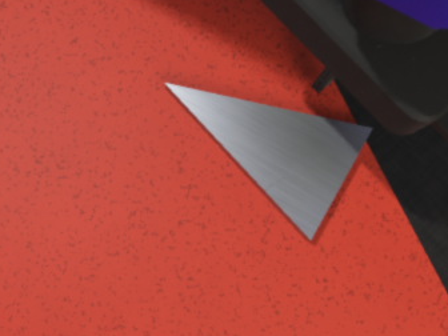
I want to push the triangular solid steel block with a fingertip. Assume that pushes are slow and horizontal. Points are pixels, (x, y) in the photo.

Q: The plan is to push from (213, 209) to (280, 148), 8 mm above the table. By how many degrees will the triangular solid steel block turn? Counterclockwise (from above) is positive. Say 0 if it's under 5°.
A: 0
